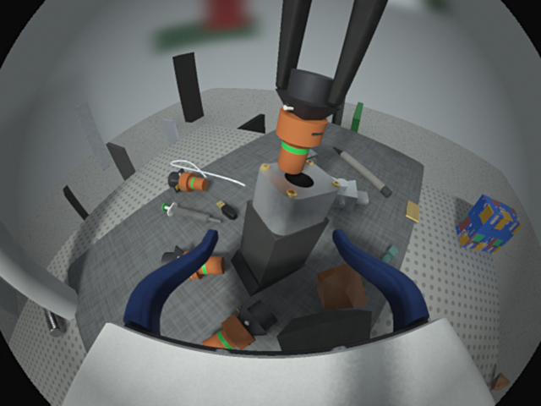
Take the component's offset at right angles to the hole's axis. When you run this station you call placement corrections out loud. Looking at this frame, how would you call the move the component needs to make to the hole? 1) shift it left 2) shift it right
2
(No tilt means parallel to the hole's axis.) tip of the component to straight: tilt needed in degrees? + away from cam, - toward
-7°
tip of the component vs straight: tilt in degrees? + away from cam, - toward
+7°
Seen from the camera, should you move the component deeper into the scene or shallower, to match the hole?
Shallower
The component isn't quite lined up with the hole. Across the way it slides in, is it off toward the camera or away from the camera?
away
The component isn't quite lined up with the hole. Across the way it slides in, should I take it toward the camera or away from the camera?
toward
